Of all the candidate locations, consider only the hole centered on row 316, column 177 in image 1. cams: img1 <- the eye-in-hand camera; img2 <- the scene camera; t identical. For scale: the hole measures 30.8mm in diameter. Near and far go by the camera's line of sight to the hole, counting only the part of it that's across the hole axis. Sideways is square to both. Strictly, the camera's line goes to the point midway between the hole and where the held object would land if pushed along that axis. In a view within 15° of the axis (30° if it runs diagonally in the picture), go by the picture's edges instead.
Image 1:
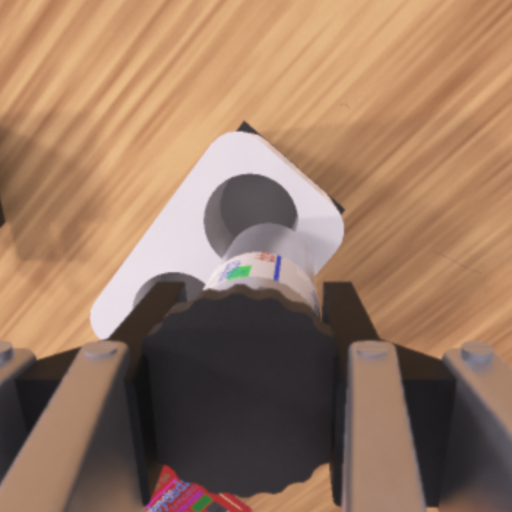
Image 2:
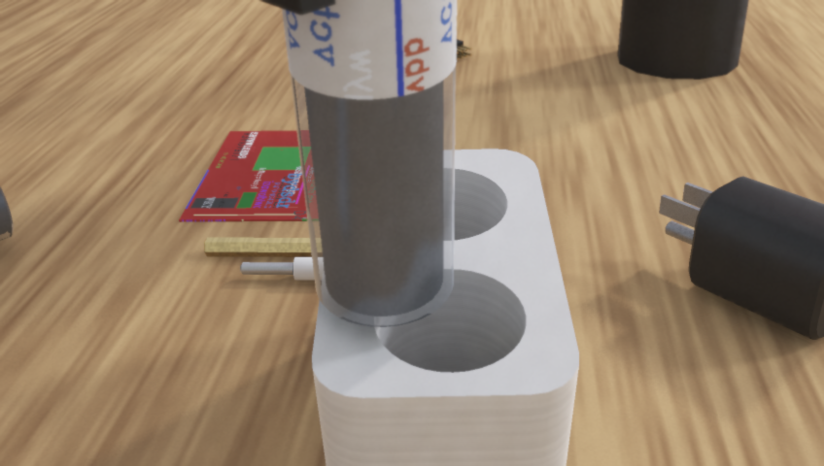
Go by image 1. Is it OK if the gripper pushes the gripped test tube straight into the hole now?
No. Shift the gripped test tube 20.9 mm left and 30.1 mm away from the camera. Then slide it straight in.
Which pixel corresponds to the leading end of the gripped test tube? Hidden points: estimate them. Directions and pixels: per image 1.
(269, 267)
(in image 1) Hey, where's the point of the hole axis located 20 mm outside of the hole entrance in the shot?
(164, 335)
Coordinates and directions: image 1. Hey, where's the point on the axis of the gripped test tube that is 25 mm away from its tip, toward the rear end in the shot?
(265, 285)
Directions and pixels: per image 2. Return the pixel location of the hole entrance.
(443, 202)
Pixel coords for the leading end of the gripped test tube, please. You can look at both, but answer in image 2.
(384, 283)
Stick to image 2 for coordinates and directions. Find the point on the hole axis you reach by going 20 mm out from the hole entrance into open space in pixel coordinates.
(443, 129)
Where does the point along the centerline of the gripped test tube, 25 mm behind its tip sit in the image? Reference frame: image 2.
(379, 181)
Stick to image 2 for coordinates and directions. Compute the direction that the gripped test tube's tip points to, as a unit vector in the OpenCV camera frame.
[0.02, 0.80, 0.60]
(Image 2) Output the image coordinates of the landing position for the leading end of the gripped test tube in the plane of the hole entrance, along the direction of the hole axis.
(385, 296)
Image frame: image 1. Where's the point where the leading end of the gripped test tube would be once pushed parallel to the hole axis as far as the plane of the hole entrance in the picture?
(269, 264)
